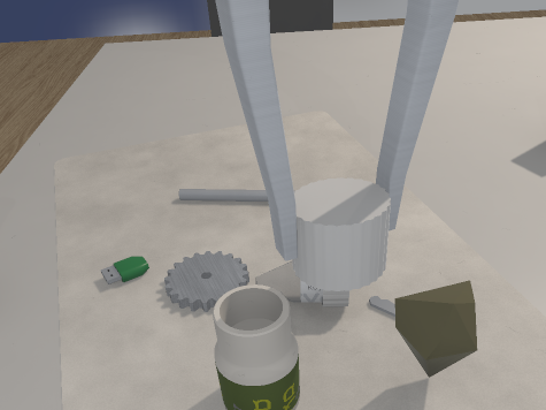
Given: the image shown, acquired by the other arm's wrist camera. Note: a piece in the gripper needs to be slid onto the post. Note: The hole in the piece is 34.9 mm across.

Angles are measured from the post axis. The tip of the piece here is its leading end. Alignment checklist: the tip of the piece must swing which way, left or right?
left

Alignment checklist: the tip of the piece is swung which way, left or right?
right

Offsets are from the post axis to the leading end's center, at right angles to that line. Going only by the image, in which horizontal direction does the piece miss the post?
Rightward

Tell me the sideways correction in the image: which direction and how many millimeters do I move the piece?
Left, 38.3 mm

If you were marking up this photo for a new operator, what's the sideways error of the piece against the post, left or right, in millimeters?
Right, 38.3 mm

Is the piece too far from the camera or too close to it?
Too far from the camera, by 13.9 mm.

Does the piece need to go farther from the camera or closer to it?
Closer to the camera, by 13.9 mm.

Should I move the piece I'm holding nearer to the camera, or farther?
I should move it nearer.

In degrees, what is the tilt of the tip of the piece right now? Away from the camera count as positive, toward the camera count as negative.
-3°

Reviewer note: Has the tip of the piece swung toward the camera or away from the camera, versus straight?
The tip has swung 3° toward the camera.
